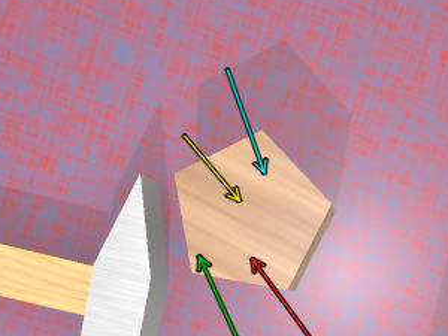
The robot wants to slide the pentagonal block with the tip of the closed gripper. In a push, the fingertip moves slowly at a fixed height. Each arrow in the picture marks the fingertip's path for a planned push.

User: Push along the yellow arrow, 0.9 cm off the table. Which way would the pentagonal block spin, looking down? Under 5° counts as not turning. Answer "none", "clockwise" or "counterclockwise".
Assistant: none
